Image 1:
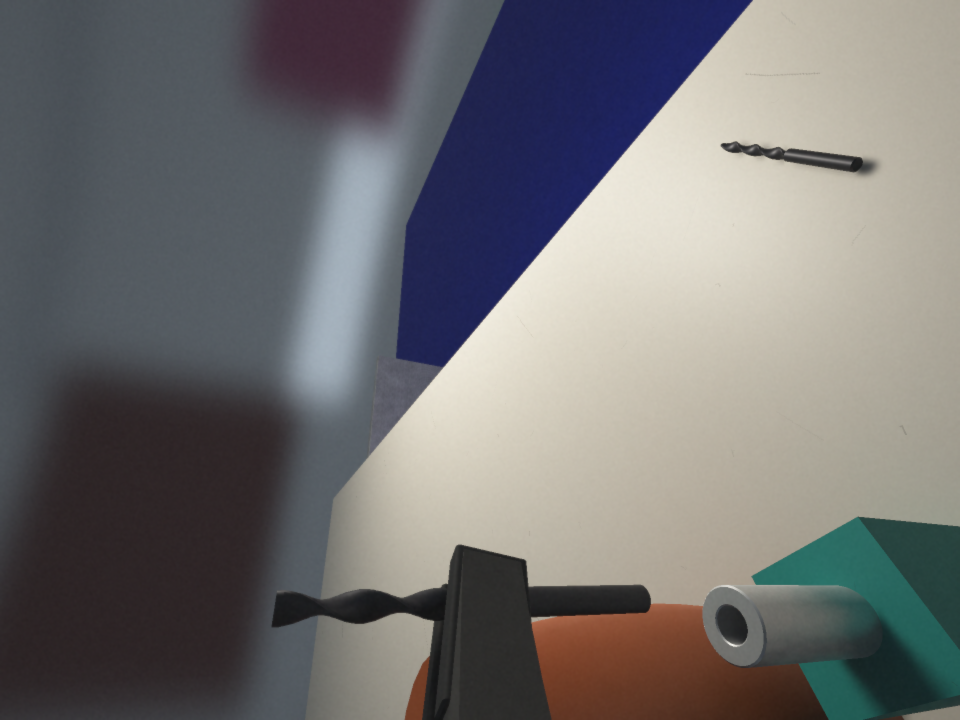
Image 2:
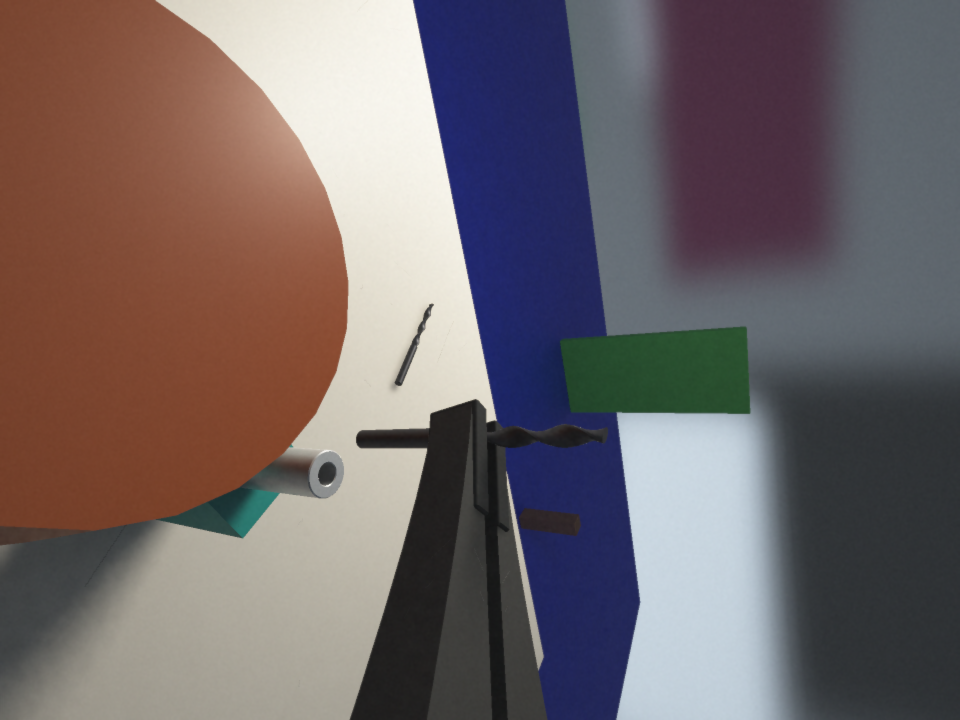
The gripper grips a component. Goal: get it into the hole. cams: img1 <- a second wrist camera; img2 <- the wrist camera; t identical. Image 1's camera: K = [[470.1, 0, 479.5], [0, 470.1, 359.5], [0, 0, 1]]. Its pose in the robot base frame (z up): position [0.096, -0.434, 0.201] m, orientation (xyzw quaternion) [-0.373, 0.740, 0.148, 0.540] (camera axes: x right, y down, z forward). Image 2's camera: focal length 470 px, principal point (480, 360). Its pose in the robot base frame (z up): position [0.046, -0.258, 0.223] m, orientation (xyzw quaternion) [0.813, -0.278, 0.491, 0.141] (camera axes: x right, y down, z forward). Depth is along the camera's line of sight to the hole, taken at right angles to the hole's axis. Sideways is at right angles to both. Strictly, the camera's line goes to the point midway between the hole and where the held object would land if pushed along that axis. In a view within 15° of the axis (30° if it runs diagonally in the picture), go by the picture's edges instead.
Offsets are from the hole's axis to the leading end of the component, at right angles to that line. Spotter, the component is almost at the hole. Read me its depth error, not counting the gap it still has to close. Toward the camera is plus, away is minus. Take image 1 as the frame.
-10.6 mm
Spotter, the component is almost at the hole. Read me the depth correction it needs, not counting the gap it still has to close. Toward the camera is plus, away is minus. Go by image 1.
+10.6 mm
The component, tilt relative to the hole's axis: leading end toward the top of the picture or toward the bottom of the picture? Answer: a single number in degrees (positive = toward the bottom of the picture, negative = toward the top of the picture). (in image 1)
-1
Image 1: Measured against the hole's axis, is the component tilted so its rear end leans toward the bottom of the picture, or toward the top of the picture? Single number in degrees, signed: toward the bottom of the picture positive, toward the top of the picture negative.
+1
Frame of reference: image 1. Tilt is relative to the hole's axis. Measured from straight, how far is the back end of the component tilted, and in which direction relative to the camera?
3°, away from the camera
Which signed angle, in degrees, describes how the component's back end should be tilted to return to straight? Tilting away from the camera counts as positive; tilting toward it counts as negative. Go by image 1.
-3°
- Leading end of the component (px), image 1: (644, 598)
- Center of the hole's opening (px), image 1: (731, 625)
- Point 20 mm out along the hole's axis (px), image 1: (661, 627)
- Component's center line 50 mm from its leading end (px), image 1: (436, 604)
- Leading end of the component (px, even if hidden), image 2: (361, 439)
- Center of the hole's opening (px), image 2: (327, 474)
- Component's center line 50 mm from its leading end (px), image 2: (496, 437)
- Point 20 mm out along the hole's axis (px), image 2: (373, 478)
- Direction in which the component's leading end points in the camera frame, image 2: [-0.86, 0.10, 0.50]
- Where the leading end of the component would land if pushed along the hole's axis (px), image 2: (330, 437)
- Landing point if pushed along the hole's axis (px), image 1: (688, 598)
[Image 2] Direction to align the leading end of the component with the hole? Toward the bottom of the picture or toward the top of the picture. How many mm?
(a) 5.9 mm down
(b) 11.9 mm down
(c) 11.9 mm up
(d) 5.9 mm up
b
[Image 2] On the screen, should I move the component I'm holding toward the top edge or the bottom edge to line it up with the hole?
bottom
